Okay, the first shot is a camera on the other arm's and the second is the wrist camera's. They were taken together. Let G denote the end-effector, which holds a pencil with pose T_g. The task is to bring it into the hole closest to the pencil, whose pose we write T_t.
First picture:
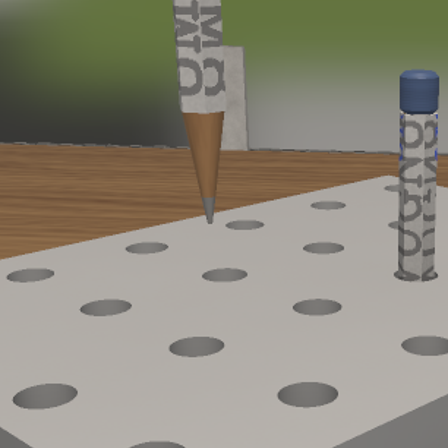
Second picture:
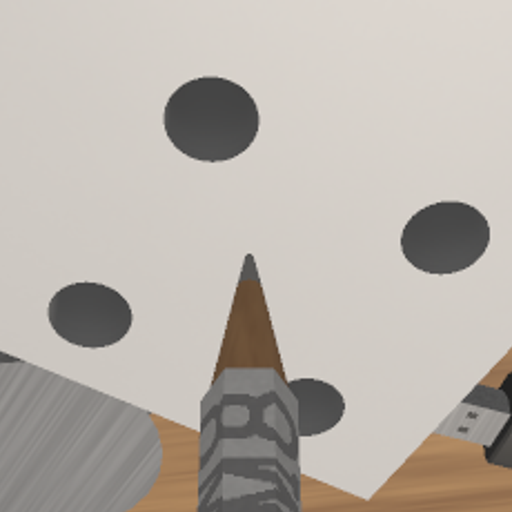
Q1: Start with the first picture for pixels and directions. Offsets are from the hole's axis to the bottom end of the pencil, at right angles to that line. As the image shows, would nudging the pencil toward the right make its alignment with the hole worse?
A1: Yes
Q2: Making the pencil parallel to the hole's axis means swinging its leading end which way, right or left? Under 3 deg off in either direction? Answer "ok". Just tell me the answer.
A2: ok
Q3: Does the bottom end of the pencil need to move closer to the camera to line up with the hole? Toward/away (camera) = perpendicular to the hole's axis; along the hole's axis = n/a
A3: No
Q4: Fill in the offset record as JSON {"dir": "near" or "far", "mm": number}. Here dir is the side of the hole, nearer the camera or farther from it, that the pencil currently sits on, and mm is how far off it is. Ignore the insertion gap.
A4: {"dir": "near", "mm": 1.4}
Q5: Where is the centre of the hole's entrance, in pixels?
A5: (196, 346)
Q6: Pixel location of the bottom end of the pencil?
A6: (210, 223)
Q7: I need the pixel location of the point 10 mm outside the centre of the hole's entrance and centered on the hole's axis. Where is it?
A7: (193, 297)
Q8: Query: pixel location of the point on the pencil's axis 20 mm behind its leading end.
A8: (203, 113)
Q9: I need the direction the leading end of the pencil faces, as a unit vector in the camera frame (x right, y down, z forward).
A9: [-0.01, 0.93, 0.38]
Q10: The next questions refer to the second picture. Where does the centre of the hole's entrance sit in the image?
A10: (211, 120)
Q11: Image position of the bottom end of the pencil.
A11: (249, 257)
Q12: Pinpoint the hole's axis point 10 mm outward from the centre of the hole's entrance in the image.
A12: (209, 173)
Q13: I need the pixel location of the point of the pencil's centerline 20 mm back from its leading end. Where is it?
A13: (249, 395)
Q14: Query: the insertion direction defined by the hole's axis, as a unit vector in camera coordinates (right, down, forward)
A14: [0.00, -0.77, 0.63]
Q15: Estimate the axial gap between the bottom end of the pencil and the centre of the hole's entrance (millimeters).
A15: 24.7
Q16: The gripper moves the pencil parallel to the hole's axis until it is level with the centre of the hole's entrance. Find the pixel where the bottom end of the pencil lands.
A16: (249, 117)
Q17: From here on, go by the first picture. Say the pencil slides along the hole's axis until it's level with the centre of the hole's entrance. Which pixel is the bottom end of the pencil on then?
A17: (217, 347)
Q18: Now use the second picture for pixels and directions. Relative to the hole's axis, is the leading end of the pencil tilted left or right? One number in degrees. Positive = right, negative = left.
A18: 0
